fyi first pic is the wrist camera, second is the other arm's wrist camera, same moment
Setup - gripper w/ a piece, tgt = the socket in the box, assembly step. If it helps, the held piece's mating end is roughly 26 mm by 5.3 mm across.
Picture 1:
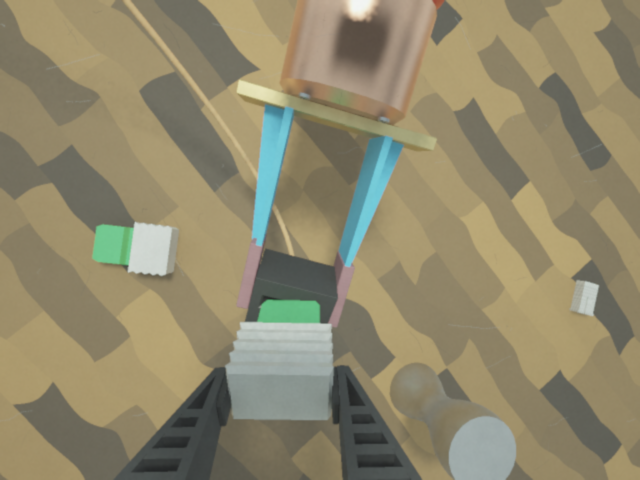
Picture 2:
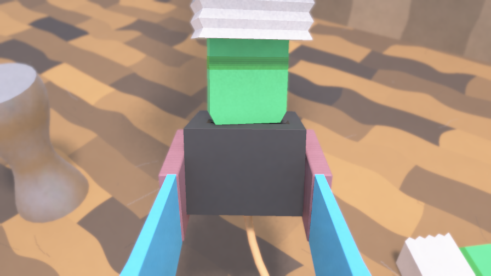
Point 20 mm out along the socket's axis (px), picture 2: x=248, y=62
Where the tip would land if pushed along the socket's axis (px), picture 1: x=291, y=304
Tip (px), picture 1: x=291, y=304
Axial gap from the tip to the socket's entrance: 0.3 mm
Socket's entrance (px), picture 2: x=248, y=121
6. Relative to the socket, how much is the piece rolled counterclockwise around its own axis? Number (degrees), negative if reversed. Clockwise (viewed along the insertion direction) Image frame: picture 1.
15.7
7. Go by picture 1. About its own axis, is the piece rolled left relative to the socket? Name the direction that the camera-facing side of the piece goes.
Yes
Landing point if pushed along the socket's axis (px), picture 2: x=246, y=122
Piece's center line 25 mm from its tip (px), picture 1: x=286, y=342
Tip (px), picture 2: x=246, y=122
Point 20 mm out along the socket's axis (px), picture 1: x=286, y=337
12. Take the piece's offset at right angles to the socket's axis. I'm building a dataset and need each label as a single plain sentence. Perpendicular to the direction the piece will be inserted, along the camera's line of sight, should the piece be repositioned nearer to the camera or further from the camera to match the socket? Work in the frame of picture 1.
It should be repositioned further from the camera.
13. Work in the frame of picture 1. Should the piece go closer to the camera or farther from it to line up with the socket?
Farther
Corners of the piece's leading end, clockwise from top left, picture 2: x=213, y=121, x=275, y=119, x=280, y=122, x=215, y=124
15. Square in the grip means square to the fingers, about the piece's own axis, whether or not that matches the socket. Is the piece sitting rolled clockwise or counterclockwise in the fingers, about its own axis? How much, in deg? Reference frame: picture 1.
1.5° clockwise
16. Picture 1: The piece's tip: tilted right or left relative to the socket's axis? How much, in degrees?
0.6° right
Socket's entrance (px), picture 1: x=289, y=308
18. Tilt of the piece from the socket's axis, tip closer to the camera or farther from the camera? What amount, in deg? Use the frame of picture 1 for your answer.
0.1° farther
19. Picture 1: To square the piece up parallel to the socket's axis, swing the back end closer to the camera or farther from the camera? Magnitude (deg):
0.1° farther
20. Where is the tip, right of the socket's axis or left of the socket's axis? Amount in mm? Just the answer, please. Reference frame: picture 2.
0.4 mm left
